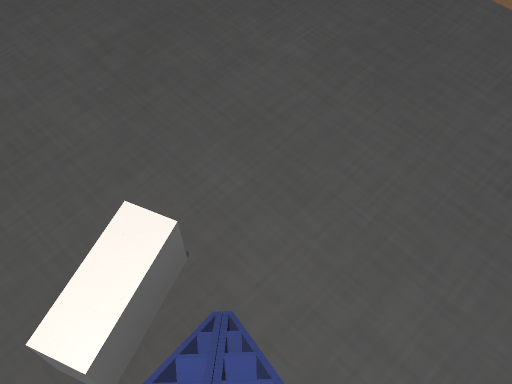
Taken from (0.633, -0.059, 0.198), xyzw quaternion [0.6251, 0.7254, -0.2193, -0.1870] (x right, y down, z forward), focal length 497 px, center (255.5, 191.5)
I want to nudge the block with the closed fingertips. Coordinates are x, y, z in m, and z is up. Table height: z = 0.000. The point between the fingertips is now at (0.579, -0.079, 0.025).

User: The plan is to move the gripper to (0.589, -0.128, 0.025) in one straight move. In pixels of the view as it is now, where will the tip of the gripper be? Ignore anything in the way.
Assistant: (79, 337)

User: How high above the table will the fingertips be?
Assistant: 0.025 m

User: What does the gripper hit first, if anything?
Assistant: The block

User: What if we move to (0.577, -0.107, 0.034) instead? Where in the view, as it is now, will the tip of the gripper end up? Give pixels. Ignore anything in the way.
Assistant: (142, 303)

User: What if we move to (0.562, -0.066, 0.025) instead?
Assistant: (266, 289)

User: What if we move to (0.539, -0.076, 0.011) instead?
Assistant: (251, 249)

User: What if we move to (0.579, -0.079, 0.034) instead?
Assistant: (222, 320)

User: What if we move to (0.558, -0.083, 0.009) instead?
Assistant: (225, 291)

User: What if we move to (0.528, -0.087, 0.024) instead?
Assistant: (228, 206)

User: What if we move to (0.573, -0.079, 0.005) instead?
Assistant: (229, 332)
